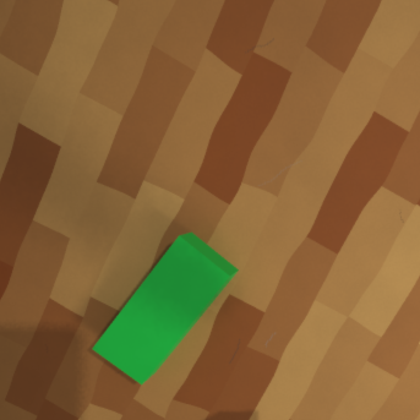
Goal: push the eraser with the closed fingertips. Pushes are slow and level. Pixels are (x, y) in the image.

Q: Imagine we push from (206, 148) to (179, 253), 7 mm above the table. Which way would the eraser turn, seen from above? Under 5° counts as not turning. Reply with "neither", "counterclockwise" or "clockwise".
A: neither

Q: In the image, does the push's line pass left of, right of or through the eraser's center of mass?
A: Through it

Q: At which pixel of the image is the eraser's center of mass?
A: (166, 308)
